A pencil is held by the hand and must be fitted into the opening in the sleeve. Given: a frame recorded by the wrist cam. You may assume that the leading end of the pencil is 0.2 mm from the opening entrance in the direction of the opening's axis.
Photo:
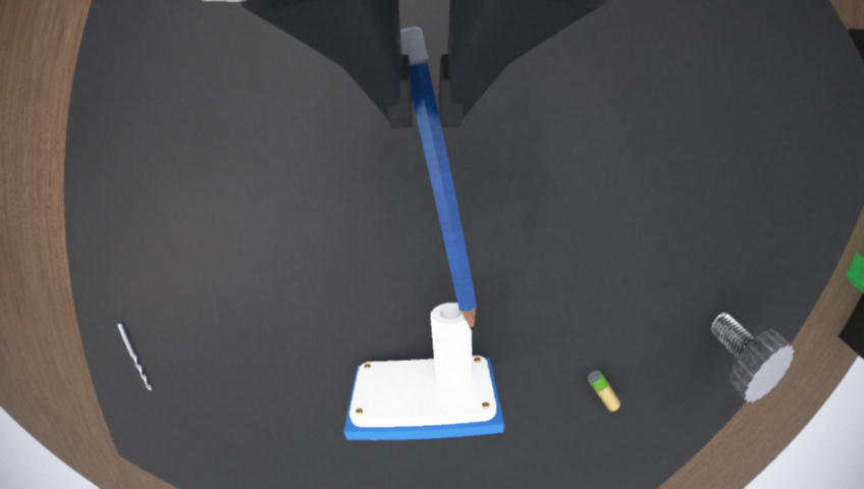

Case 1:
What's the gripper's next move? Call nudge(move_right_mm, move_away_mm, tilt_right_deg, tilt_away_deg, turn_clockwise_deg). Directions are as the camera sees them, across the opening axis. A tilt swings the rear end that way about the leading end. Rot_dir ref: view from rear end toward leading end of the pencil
nudge(-9.8, 15.8, 8, 4, 0)
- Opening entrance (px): (450, 313)
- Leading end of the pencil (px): (472, 331)
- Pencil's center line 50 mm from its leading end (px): (452, 232)
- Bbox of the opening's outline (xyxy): [440, 307, 461, 319]
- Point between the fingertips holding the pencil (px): (425, 114)
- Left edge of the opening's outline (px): (440, 313)
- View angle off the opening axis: 56°
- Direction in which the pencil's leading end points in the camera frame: [0.21, 0.87, 0.44]
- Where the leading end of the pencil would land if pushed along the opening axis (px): (472, 331)
